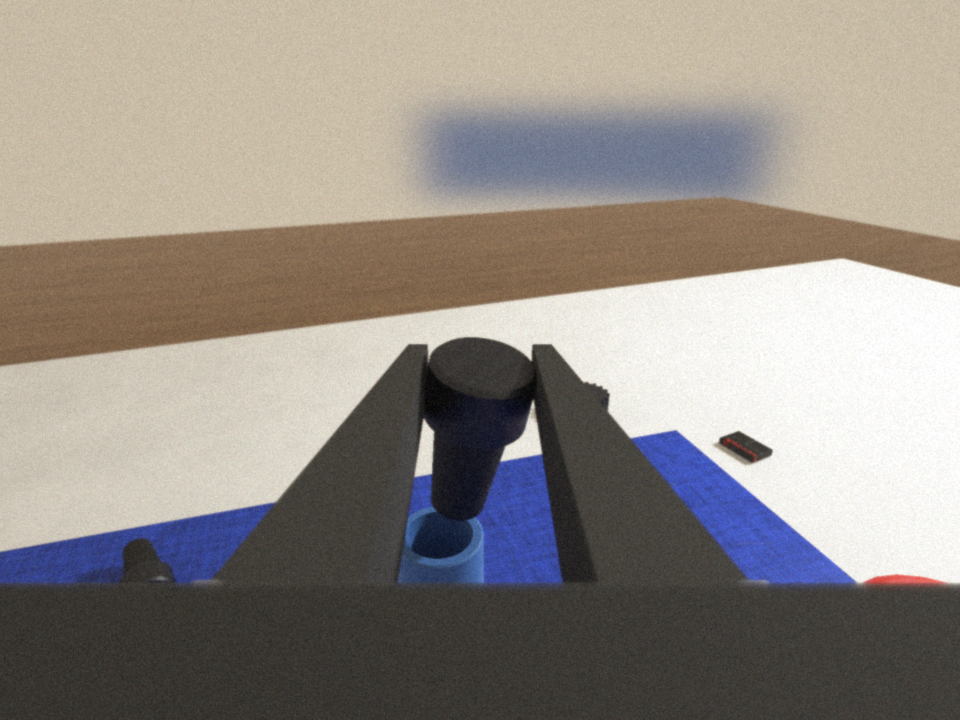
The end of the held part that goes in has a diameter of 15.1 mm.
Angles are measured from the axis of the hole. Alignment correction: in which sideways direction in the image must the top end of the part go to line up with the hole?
Left

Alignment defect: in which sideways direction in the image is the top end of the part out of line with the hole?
Right

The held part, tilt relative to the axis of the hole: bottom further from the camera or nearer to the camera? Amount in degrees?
Further, 7 deg

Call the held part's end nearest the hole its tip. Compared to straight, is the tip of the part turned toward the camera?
No

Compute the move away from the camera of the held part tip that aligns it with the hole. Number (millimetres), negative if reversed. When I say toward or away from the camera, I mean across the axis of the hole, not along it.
0
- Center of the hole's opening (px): (439, 533)
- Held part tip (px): (457, 500)
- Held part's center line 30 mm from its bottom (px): (479, 390)
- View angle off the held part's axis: 45 deg
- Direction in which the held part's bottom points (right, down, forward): [-0.16, 0.85, 0.51]
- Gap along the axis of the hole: 9 mm
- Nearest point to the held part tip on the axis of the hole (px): (438, 502)
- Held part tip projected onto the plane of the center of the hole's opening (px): (458, 531)
